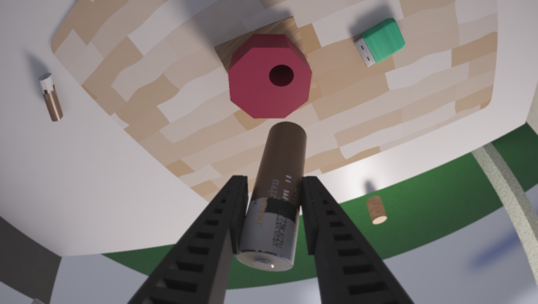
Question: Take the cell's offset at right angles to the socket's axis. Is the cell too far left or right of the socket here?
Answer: left
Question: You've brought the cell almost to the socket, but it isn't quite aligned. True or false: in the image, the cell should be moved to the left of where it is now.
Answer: False
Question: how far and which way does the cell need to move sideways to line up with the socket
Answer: 2.4 mm right
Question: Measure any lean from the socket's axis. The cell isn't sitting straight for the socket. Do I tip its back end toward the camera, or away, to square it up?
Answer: Away
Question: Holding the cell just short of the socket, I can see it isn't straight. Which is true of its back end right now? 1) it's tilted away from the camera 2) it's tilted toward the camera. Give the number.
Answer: 2
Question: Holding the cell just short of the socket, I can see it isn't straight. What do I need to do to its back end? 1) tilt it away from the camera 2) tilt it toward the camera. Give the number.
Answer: 1
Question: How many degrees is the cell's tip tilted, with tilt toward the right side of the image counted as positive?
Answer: 12°
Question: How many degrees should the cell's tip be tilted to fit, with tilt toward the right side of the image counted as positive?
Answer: -12°
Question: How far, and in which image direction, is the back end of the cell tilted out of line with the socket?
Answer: 12° to the left
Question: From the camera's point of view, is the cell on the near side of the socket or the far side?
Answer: The near side.
